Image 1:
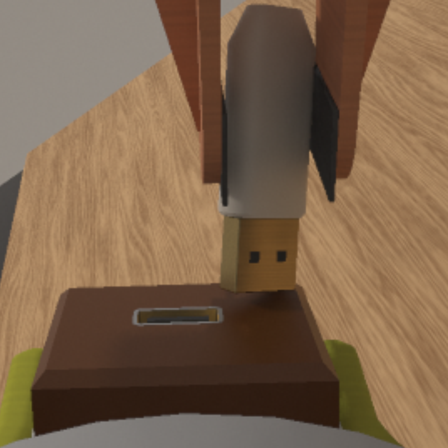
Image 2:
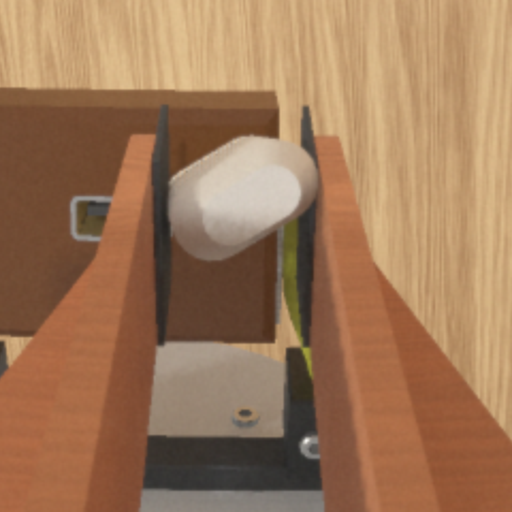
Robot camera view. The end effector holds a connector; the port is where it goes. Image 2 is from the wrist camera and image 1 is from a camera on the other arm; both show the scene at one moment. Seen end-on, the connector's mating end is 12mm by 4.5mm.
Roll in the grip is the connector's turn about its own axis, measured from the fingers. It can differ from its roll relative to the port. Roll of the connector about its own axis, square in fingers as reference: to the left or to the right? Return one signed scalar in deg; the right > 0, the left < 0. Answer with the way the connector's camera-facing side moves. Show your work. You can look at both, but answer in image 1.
Across its tip, its midline runs from (226, 291) to (287, 288)
Square in the fingers, that would run from (220, 287) to (295, 291)
So it's rolled about 31° to the right
Answer: +31
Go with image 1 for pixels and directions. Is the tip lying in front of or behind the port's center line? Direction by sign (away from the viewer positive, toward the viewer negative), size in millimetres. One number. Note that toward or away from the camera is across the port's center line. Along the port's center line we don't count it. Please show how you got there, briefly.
Image 1: tip at (257, 289), port at (177, 316)
Image 2: tip at (216, 178), port at (121, 219)
Let g be the gap along the axis, d the offset away from image 1's camera, and s the offset to the right in image 1
s ≈ 12.6 mm
In image 1 it looks 3.8 mm out along the axis: 0.92 g + 0.39 d - 0.02 s = 3.8
In image 2 it looks -9.5 mm out along the axis: 0.31 g - 0.91 d - 0.29 s = -9.5
Solving: g = 1.5 mm, d = 6.9 mm
Answer: +6.9
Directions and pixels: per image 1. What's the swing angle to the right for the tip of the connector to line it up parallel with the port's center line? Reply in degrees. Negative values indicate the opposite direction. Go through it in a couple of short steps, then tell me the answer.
Tip at (257, 289)
30 mm back along its center line: (268, 103)
If it were straight, that would be at (255, 105)
The difference has a component of 15.7 px to the right
At about 6.46 px/mm, that's 15.7 / 6.46 = 2.4 mm
Its tail end leans asin(2.4 / 30) = 5° that way, so its tip points to the left
Answer: +5
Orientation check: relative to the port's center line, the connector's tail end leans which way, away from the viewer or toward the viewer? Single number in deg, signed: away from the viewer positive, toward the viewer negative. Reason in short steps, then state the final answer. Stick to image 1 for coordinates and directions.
If it were straight, the connector would be seen about 68° from end-on
It's seen about 80° from end-on
Its tail end leans 80 - 68 = 12° away from the viewer, so its tip points toward the viewer
Answer: +12
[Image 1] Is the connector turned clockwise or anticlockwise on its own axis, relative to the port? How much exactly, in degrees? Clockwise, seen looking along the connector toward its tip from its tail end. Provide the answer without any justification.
Anticlockwise, 30 degrees
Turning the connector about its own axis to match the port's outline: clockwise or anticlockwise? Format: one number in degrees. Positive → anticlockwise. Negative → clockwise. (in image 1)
-30
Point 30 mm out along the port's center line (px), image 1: (171, 126)
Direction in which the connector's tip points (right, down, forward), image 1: [-0.05, 1.00, 0.05]
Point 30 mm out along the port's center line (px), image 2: (92, 297)
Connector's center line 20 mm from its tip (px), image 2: (228, 187)
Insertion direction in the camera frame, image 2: [0.00, -0.08, 1.00]
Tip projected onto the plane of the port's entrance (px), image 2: (216, 175)
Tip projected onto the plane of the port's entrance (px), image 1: (257, 297)
